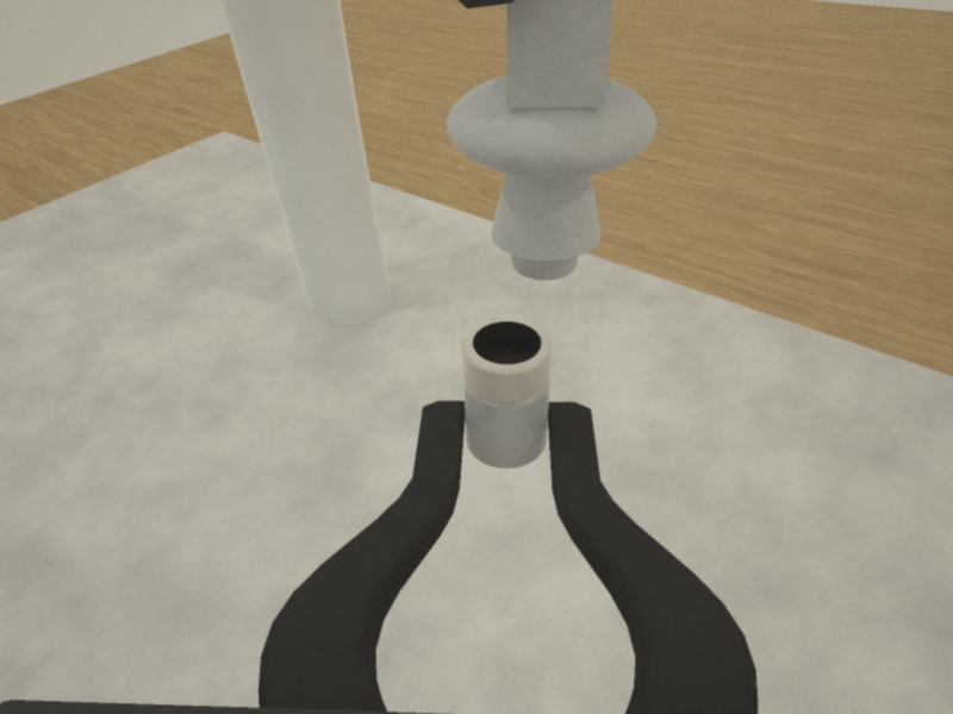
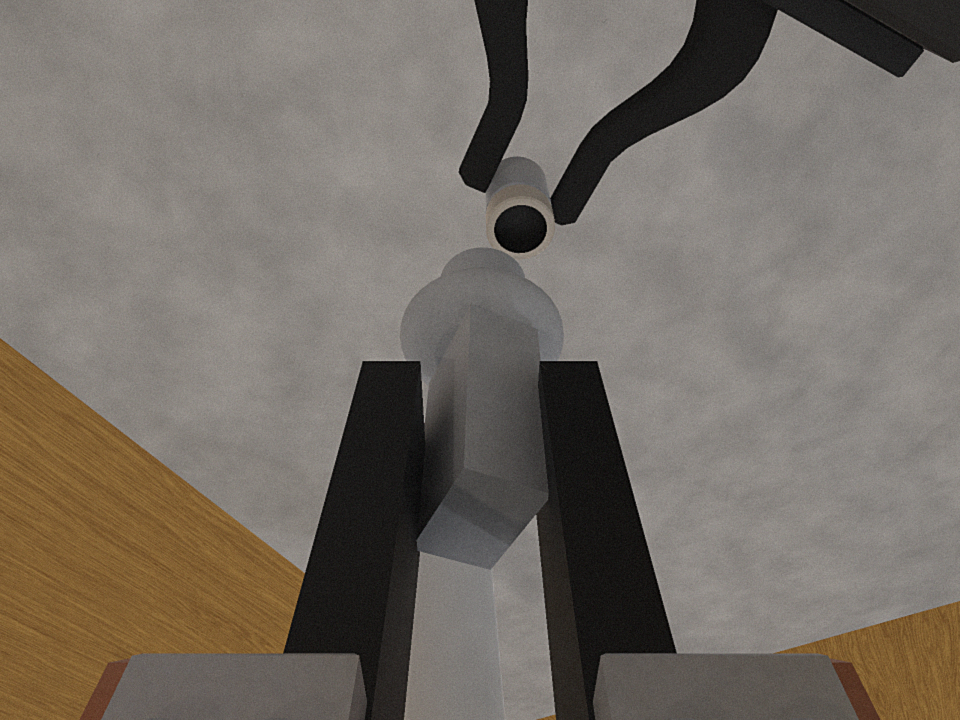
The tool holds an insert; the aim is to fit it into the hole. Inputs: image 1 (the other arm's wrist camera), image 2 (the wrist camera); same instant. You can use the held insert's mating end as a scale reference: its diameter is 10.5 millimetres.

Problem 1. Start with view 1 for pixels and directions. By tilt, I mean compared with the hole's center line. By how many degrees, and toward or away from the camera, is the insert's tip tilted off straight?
2 degrees, toward the camera.

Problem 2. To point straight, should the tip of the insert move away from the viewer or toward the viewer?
away

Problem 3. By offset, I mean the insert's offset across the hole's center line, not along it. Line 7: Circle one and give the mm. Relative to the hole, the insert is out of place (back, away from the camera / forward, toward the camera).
Back, away from the camera, 7 mm

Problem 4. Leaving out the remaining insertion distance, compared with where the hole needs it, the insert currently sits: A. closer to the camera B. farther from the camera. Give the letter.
B

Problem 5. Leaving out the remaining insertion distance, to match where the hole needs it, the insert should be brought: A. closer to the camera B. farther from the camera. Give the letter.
A

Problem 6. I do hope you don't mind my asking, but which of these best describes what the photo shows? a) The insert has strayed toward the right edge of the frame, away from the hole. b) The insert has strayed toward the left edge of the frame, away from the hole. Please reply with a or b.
a
